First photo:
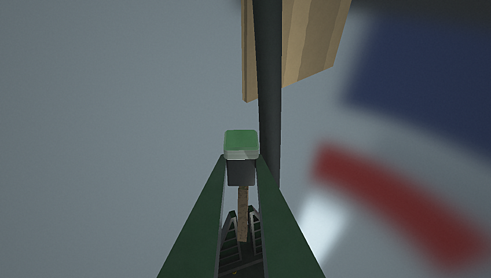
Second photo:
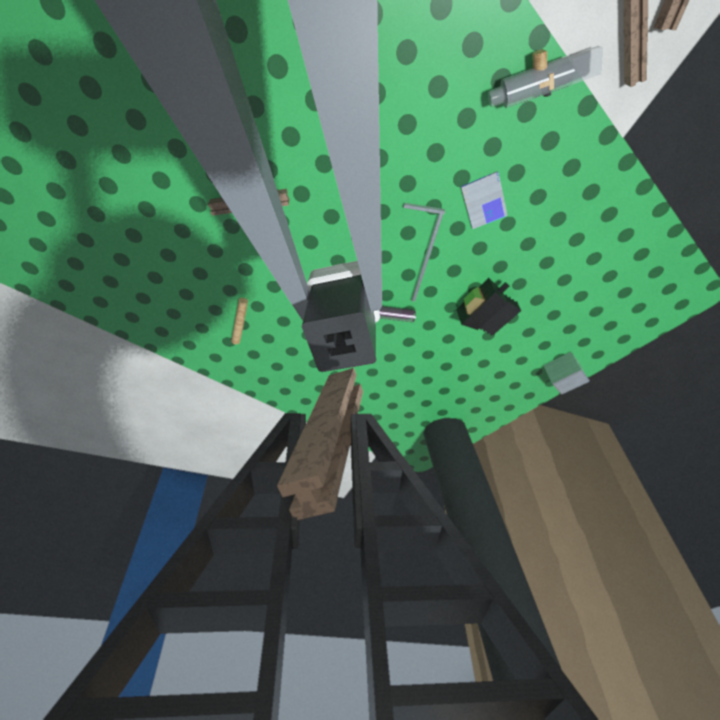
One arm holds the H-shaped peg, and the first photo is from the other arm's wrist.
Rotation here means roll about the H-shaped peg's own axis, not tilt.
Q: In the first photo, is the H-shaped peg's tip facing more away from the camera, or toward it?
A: toward
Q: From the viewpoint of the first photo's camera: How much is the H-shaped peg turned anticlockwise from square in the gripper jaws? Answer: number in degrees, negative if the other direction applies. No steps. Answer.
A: -23
